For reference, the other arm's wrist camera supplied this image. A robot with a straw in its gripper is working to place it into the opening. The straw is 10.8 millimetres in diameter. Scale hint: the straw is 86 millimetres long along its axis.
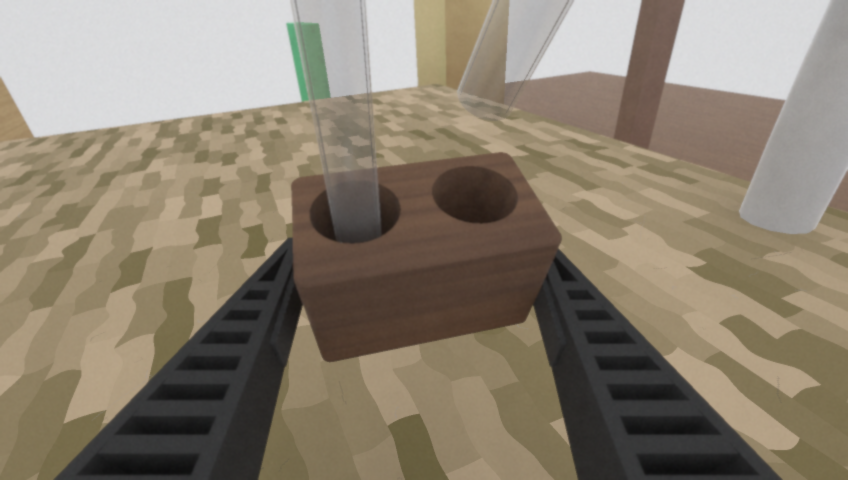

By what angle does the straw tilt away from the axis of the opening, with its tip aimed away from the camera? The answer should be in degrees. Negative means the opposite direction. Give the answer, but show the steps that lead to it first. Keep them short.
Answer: If it were straight, the straw would be seen about 62° from end-on
It's seen about 54° from end-on
Its back end leans 62 - 54 = 8° closer to the camera, so its tip points farther from the camera
Answer: +8

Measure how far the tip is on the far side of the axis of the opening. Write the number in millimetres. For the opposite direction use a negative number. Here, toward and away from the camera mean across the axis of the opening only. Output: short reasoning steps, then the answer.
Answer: Tip at (484, 99), opening at (474, 192)
Gap along the axis ≈ 24.9 mm
Pushed straight in, it lands at (468, 198)
Its miss has a component of 6.4 px closer to the camera
Scale that way ≈ 2.82 px/mm
Offset = 6.4 / 2.82 = 2.3 mm
Answer: -2.3

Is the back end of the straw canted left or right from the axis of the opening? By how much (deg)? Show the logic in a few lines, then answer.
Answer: Tip at (484, 99)
10 mm back along its center line: (507, 52)
If it were straight, that would be at (493, 44)
The difference has a component of 14.8 px right
At about 6.04 px/mm, that's 14.8 / 6.04 = 2.5 mm
Its back end leans asin(2.5 / 10) = 14° that way, so its tip points left
Answer: 14° right

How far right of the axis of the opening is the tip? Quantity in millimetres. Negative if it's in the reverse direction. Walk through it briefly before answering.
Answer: Tip at (484, 99), opening at (474, 192)
Gap along the axis ≈ 24.9 mm
Pushed straight in, it lands at (468, 198)
Its miss has a component of 4.8 px left
Scale that way ≈ 4.27 px/mm
Offset = 4.8 / 4.27 = 1.1 mm
Answer: -1.1

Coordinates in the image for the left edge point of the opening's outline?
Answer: (432, 186)

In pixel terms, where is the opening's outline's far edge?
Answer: (478, 166)

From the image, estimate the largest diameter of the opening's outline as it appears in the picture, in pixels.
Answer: 86

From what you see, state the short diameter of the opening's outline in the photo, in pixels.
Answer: 57

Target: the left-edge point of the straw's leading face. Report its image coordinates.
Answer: (457, 90)

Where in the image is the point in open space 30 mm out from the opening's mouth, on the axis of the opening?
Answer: (496, 68)
